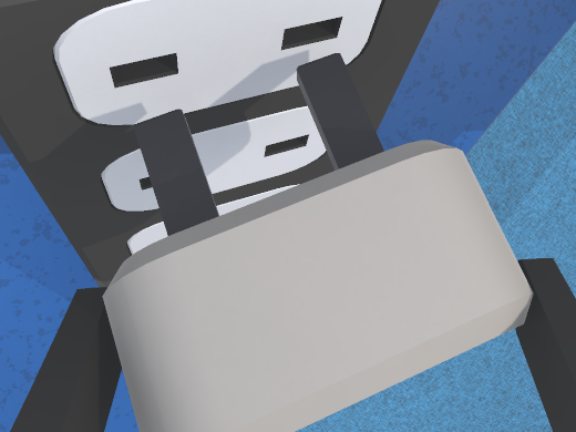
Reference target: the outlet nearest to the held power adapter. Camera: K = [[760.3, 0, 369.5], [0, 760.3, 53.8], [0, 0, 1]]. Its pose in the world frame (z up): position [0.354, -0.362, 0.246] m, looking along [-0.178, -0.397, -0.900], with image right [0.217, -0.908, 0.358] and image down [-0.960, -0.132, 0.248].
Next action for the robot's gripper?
Swing the held power adapter's rear end 4° left, pivoting on its leading end. Twist it 7° clockwise, as seen from its rear end. Move the held power adapter 5 mm toward the camera. Then slide it straight in.
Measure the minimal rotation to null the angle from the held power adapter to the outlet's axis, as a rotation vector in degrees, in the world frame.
[-2, -1, -3]
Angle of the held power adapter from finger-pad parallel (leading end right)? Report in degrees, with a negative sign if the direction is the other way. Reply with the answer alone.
-19
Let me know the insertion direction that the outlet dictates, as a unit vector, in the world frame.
[0.68, 0.26, -0.69]
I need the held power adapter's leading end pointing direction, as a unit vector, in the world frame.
[0.65, 0.32, -0.69]
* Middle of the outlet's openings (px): (231, 51)
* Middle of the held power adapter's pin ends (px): (240, 91)
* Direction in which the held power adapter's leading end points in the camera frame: [-0.39, -0.84, 0.38]
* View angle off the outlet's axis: 63°
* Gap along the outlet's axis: 4 mm
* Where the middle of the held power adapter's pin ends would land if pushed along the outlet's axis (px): (232, 67)
